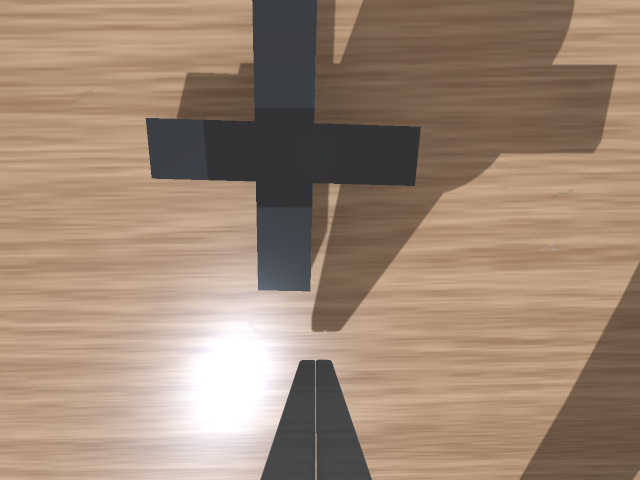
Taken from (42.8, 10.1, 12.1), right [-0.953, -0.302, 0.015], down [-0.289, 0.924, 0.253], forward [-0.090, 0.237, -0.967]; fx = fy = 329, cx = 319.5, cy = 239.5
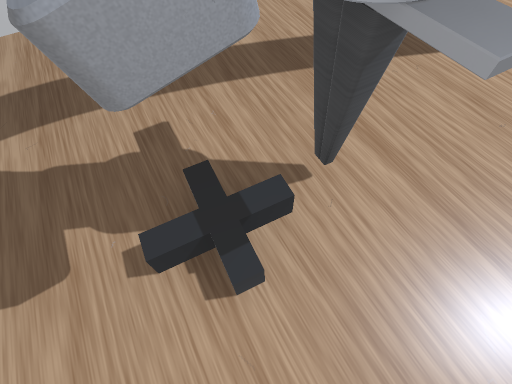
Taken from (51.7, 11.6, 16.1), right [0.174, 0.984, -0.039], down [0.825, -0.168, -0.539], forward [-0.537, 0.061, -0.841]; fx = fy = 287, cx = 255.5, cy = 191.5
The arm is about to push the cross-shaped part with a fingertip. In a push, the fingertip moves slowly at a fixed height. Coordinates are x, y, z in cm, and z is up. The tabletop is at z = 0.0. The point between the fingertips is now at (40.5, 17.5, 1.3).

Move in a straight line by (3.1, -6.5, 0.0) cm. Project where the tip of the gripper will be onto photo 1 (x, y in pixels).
(285, 172)

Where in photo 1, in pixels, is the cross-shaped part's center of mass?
(287, 153)

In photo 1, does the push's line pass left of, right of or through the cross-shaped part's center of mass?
Through it

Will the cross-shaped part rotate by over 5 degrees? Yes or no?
No
